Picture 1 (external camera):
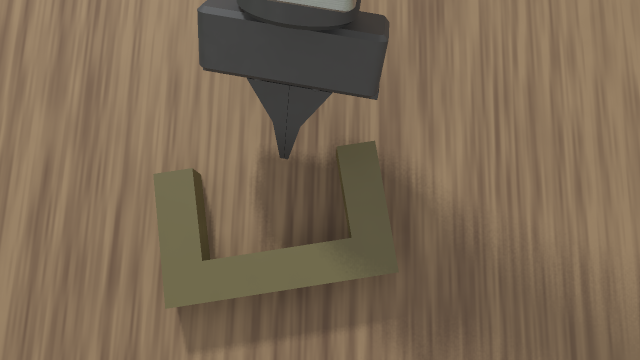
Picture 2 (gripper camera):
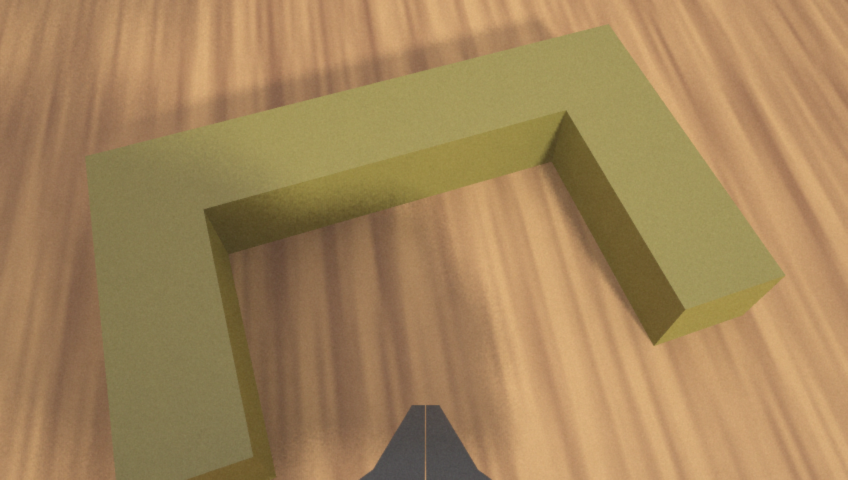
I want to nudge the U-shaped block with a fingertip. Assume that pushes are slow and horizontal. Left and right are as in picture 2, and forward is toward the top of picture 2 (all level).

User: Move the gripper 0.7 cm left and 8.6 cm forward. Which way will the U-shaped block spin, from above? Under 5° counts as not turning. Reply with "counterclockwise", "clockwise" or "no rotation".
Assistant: no rotation
